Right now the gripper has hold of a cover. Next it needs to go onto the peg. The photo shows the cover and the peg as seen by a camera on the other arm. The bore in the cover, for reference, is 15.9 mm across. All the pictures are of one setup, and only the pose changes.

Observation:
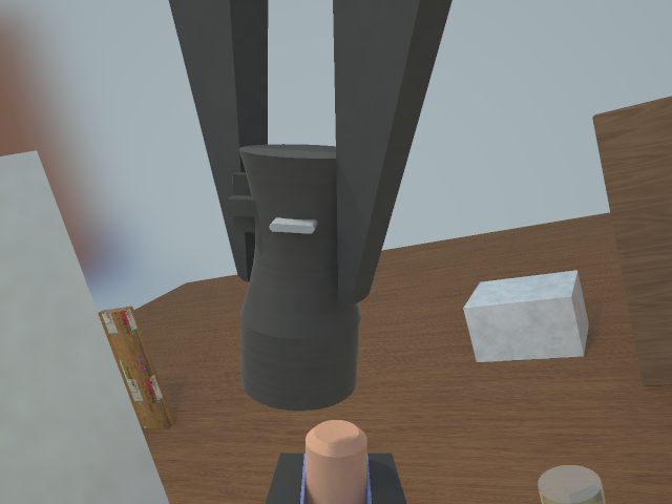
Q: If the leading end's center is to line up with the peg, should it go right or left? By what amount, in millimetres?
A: right, 8.3 mm
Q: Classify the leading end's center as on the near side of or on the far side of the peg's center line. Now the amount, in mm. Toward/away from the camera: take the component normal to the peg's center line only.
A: near side, 10.6 mm
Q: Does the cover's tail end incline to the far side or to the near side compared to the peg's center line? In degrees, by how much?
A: near side, 1°
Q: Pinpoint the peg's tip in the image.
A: [336, 431]

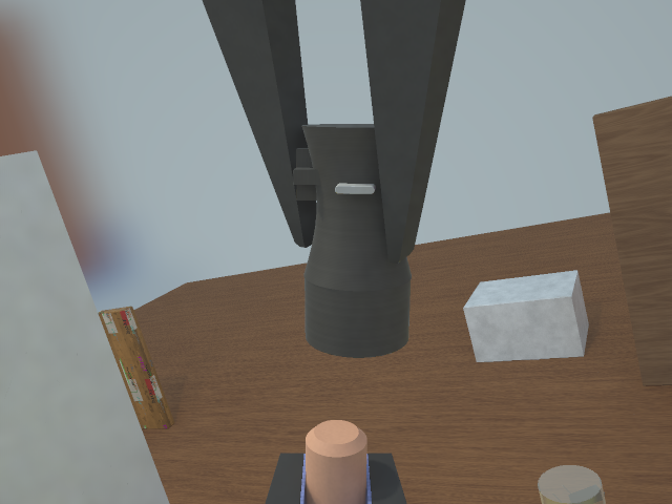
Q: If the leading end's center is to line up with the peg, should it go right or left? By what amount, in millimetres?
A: left, 4.6 mm
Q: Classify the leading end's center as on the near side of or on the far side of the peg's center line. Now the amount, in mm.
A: far side, 3.9 mm
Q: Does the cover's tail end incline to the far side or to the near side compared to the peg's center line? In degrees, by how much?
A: 0°
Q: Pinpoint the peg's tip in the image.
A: [336, 431]

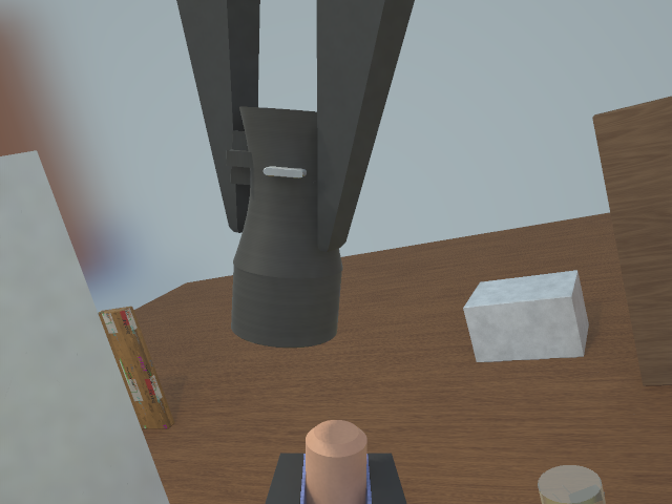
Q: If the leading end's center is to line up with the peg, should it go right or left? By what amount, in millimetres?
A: right, 11.9 mm
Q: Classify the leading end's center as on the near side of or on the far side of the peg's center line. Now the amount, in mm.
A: far side, 1.7 mm
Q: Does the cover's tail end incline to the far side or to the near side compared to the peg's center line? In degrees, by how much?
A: far side, 2°
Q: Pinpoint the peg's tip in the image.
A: [336, 431]

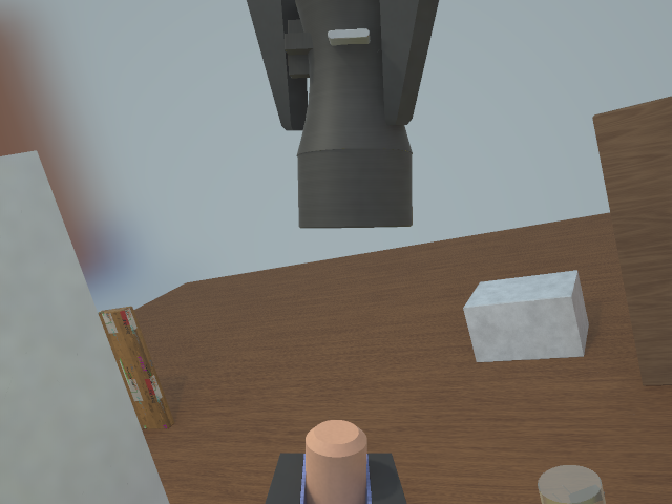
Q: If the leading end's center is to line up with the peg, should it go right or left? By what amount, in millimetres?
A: left, 3.9 mm
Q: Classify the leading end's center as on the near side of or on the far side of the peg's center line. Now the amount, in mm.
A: near side, 1.7 mm
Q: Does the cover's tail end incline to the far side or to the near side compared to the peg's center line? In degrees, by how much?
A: far side, 11°
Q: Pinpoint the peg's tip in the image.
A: [336, 431]

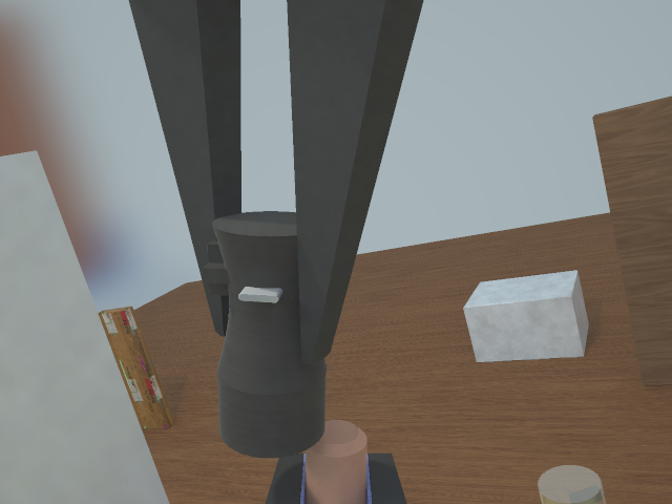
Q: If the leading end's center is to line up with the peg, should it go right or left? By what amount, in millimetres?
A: right, 14.9 mm
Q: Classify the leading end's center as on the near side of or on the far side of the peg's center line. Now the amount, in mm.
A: near side, 2.4 mm
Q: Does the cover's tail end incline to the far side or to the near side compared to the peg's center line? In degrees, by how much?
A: near side, 1°
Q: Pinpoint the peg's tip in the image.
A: [336, 431]

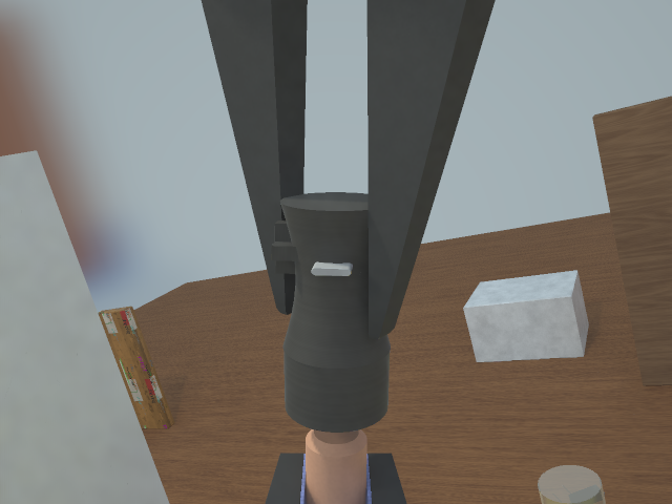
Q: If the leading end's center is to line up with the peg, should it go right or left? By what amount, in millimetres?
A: 0.0 mm
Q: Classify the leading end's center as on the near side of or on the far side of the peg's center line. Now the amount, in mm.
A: 0.0 mm
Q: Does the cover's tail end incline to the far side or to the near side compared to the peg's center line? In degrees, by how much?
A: 0°
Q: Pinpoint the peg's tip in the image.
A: [336, 431]

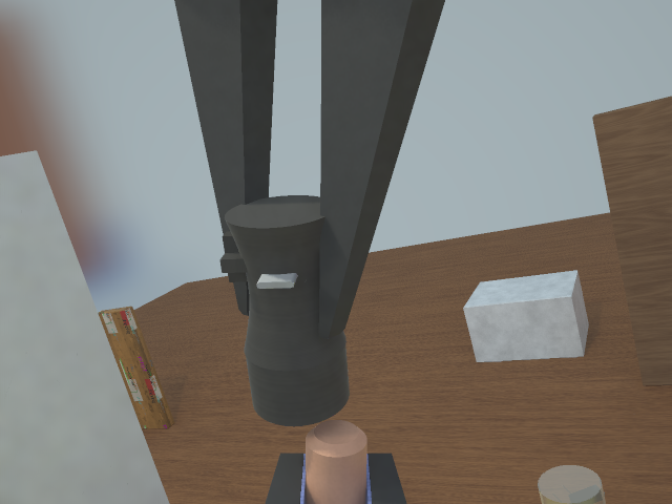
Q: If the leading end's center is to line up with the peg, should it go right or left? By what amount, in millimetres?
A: right, 8.5 mm
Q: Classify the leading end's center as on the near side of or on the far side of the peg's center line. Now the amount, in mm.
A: far side, 8.4 mm
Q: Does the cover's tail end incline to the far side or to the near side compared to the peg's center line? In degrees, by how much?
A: near side, 6°
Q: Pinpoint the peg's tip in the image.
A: [336, 431]

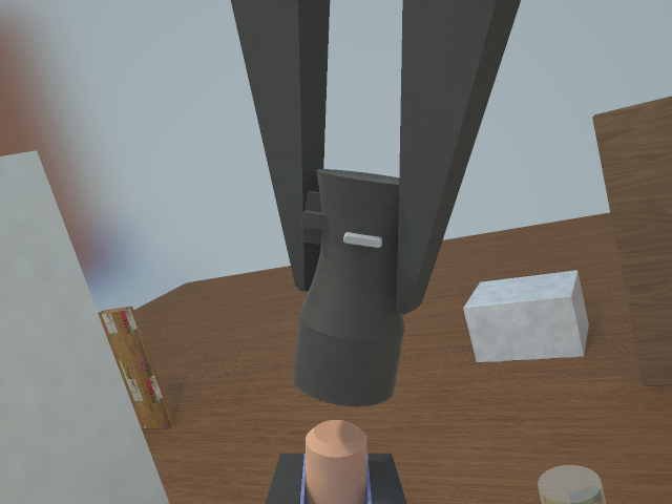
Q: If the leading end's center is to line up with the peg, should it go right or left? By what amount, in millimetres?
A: left, 1.6 mm
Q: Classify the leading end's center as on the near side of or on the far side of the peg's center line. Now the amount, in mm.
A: far side, 1.4 mm
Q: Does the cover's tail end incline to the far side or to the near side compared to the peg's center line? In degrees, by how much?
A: far side, 3°
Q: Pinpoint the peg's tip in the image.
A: [336, 431]
